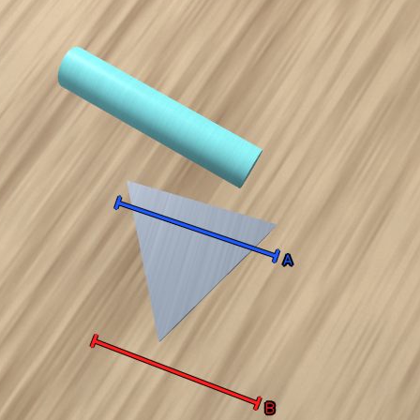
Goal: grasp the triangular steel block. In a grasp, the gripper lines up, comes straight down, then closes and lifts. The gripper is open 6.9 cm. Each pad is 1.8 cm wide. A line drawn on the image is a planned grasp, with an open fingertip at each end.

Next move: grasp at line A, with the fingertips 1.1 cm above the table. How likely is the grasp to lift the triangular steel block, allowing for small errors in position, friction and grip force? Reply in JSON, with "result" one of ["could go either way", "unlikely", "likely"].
{"result": "likely"}
